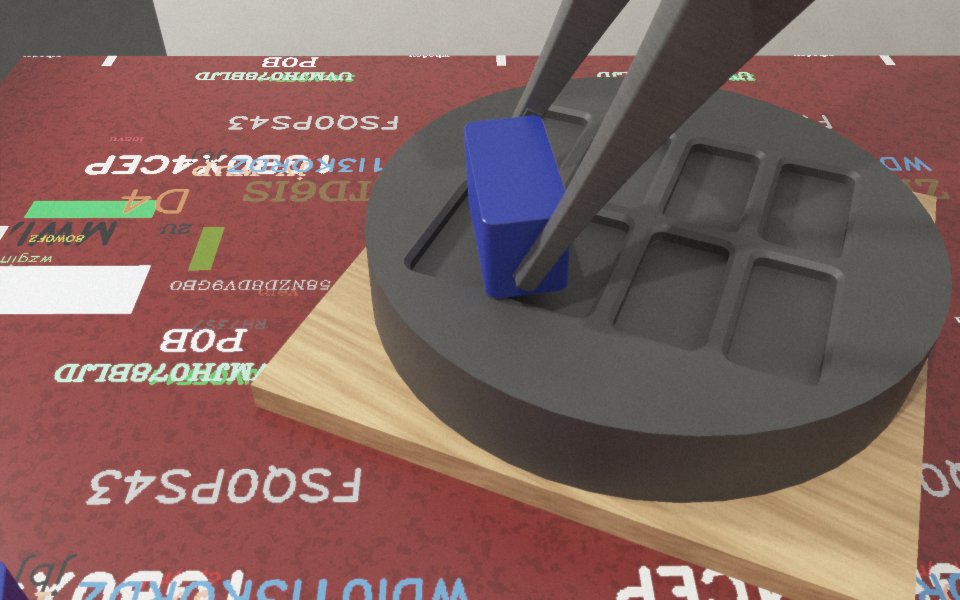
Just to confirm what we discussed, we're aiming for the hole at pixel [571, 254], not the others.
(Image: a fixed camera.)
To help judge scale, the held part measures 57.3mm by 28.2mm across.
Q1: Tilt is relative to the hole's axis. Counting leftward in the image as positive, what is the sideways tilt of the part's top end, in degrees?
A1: 2°
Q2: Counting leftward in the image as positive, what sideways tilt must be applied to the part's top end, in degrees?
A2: -2°
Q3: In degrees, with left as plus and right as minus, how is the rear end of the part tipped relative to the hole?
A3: +2°
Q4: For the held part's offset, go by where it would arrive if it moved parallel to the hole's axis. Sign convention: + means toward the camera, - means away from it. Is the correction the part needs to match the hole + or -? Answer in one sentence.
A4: The correction is +.
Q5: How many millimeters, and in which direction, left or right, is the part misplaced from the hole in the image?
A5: 20.6 mm, left
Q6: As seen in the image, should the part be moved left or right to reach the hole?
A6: Right
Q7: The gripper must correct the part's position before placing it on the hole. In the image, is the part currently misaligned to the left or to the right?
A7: To the left
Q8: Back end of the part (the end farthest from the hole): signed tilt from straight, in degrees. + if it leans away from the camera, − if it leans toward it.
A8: -3°
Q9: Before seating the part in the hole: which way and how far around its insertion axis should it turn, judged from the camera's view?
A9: clockwise 30°
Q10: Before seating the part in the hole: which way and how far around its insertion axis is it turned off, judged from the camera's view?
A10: counterclockwise 30°
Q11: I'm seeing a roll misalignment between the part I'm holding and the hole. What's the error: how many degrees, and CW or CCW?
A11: 30° CCW
